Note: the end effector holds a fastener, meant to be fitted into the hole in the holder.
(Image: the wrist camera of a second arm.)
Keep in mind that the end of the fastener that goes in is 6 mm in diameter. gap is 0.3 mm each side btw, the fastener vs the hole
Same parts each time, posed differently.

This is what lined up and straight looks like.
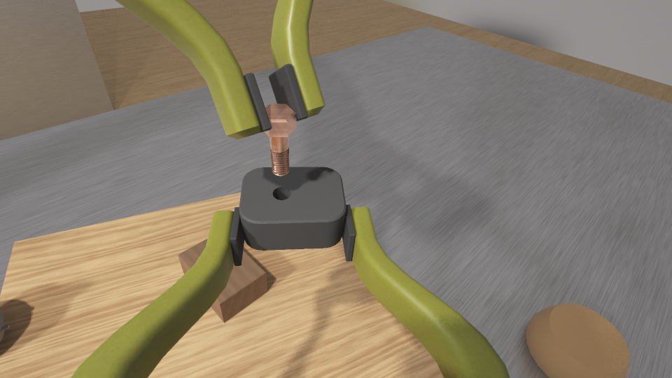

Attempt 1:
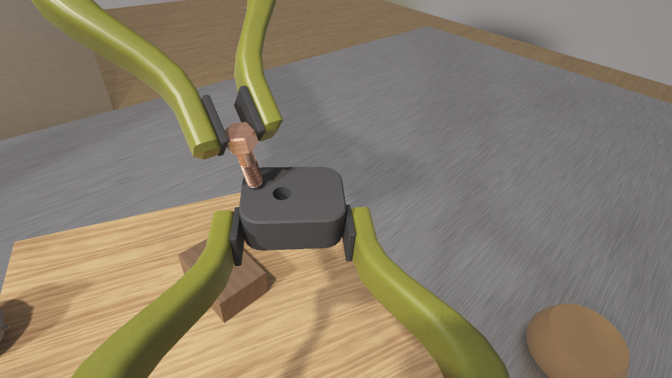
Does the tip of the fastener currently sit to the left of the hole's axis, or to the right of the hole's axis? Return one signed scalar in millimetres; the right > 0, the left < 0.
-9
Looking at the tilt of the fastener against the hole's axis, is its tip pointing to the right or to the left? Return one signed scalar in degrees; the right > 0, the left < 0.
8
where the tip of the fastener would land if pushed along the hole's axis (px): (255, 185)
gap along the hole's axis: 2 mm

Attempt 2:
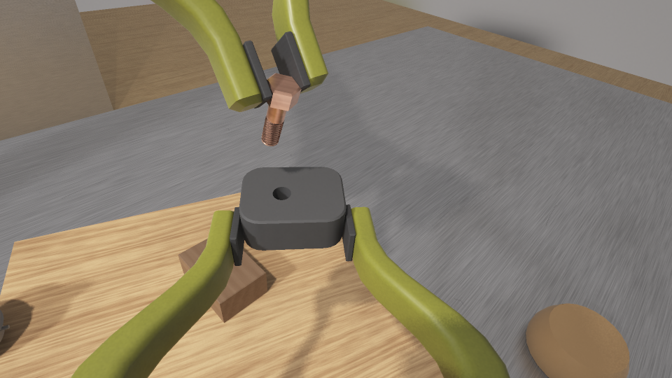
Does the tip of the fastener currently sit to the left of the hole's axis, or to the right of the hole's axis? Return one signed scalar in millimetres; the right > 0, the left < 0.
-3
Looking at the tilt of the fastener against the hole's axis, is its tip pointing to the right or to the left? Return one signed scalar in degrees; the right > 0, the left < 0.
-13
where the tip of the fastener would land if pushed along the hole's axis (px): (272, 180)
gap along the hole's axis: 19 mm

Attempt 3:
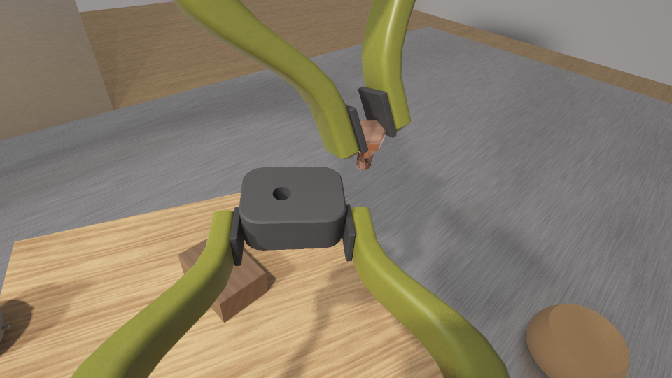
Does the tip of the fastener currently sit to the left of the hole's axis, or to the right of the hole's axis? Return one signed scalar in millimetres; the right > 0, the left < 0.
30
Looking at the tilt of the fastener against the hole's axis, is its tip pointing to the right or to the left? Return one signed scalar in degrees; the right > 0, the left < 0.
1
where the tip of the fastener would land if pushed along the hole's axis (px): (362, 166)
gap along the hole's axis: 2 mm

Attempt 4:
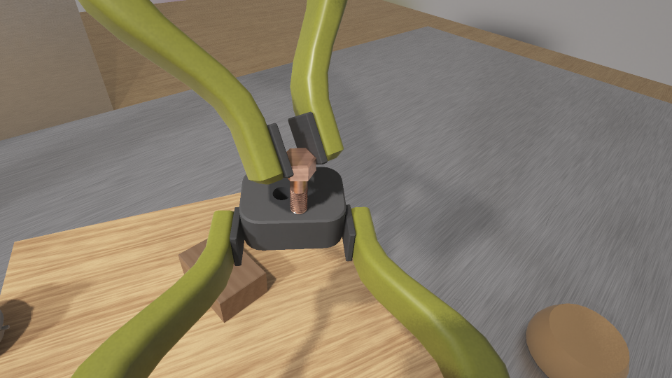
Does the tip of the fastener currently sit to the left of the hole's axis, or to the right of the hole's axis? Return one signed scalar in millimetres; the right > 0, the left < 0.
6
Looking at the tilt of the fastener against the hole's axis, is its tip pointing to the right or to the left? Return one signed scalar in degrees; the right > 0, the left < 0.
0
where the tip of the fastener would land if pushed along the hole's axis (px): (298, 208)
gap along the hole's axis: 0 mm

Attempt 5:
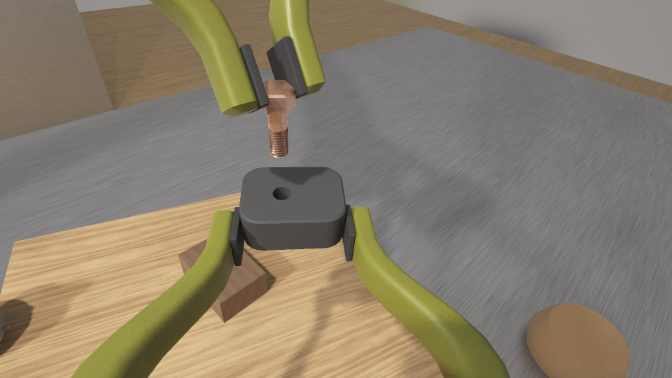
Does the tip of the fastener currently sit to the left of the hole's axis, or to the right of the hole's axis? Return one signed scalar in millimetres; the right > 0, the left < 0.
0
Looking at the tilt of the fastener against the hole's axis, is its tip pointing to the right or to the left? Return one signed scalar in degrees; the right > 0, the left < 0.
0
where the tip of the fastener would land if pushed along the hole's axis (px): (281, 193)
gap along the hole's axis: 19 mm

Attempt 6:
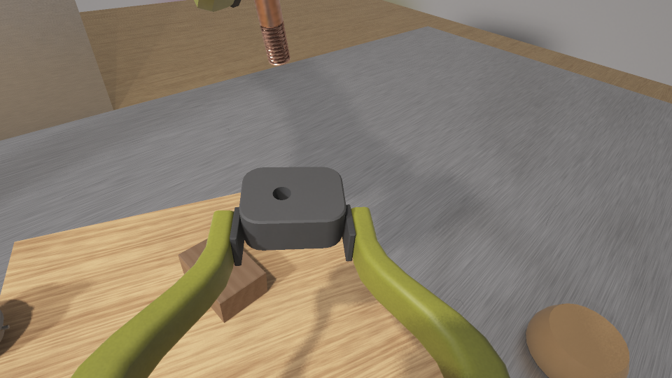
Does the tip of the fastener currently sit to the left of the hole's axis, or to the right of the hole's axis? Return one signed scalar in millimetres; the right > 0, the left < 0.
1
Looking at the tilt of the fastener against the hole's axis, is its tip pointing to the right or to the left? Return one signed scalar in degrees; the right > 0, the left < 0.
9
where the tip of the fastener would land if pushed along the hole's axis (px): (284, 191)
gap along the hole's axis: 50 mm
